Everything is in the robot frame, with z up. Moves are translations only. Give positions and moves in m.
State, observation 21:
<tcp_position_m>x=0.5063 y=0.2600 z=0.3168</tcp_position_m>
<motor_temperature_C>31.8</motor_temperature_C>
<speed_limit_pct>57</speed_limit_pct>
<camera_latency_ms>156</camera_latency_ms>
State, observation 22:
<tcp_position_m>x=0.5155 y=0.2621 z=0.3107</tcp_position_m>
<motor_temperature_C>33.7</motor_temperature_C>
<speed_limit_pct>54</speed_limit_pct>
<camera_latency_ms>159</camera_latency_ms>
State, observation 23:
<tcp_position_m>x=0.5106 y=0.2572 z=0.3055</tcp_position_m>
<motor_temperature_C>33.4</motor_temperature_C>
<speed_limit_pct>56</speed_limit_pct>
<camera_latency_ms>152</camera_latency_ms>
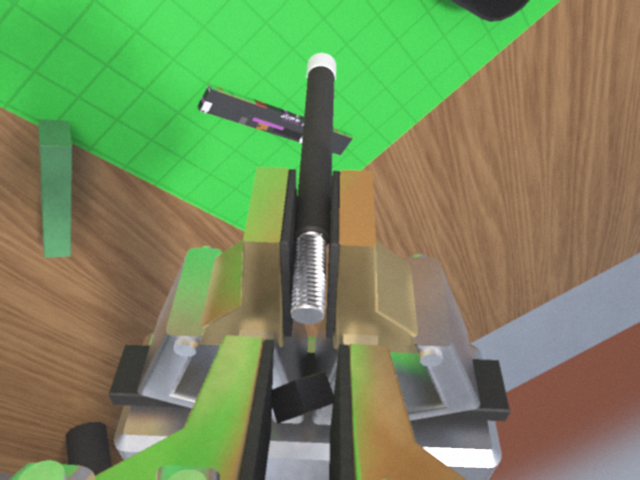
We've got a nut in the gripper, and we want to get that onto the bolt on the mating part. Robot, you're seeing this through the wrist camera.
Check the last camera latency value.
152 ms
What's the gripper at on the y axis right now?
0.2572
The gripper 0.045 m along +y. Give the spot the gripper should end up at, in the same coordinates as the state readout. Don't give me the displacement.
x=0.5106 y=0.3022 z=0.3055
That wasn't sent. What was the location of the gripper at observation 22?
x=0.5155 y=0.2621 z=0.3107
